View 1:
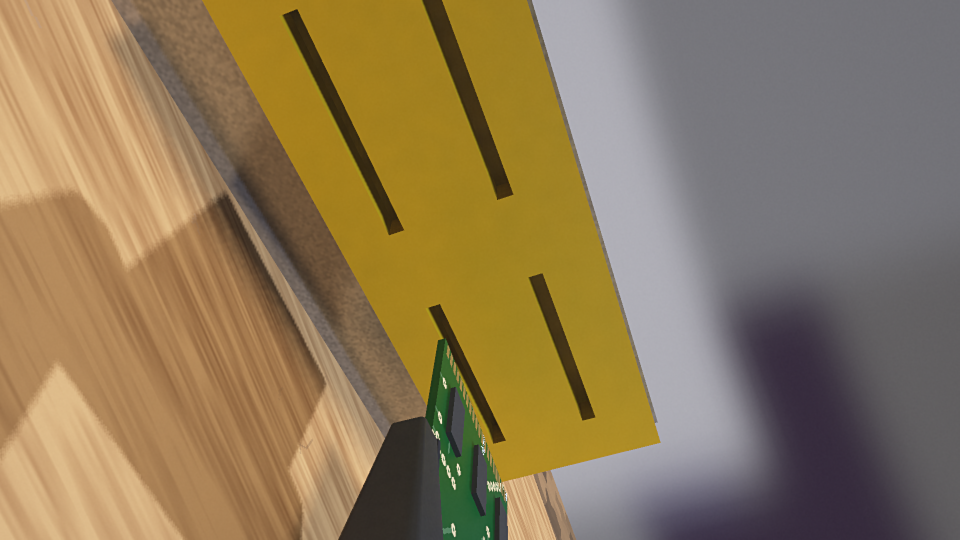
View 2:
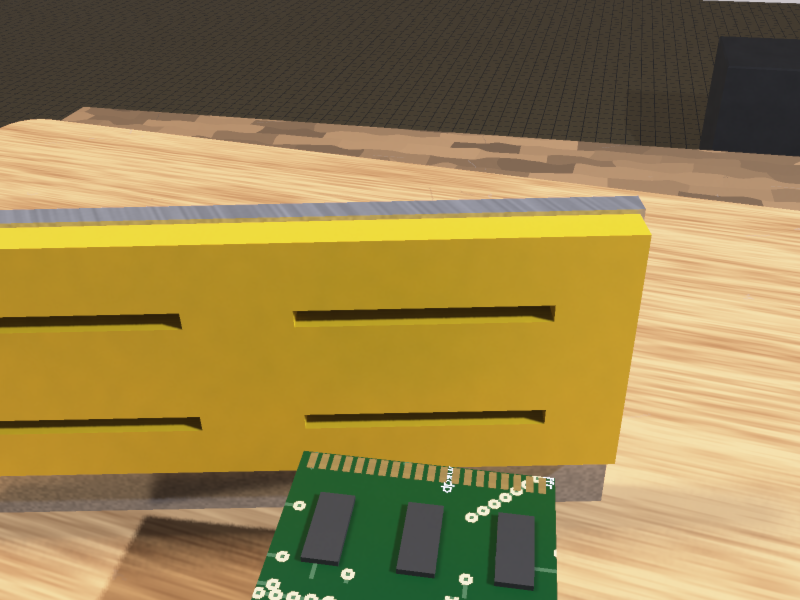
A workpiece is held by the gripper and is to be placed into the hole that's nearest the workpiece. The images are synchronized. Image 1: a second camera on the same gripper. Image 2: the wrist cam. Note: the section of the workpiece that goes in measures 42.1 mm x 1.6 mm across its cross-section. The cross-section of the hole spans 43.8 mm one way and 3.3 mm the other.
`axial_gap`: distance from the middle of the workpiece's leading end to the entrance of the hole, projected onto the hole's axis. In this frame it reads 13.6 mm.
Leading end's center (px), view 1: x=474, y=421
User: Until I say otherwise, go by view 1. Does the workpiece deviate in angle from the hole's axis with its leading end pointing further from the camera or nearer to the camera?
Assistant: Further
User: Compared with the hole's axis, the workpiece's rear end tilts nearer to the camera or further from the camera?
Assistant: Nearer
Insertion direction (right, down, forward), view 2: [0.00, -0.54, 0.84]
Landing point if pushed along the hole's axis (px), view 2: x=424, y=413
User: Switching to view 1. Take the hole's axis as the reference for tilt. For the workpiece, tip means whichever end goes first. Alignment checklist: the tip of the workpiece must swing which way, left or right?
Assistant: left
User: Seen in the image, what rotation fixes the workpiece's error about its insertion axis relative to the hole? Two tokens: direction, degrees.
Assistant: anticlockwise 2
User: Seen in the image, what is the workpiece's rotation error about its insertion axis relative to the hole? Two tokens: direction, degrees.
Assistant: clockwise 2
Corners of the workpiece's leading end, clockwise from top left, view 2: x=305, y=450, x=553, y=477, x=552, y=484, x=305, y=457
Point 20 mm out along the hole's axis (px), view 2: x=428, y=501
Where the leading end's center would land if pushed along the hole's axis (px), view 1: x=474, y=377
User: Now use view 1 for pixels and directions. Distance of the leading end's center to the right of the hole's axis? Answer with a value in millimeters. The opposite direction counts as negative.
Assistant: 1.3
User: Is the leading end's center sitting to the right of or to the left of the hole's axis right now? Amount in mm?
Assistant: Right, 1.3 mm
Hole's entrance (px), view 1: x=468, y=379
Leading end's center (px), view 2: x=427, y=466
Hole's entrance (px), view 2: x=424, y=419
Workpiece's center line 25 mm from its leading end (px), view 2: x=406, y=589
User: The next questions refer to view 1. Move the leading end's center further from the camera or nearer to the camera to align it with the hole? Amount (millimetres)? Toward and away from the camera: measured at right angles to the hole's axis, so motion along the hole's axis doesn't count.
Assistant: Further, 0.5 mm
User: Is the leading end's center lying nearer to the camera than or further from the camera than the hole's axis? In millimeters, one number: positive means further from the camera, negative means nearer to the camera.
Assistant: -0.5
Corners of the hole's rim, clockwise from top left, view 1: x=425, y=308, x=439, y=304, x=506, y=440, x=493, y=443
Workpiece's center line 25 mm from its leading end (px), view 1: x=469, y=510
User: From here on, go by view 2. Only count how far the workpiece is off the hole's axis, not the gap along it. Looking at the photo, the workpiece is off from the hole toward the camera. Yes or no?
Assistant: Yes
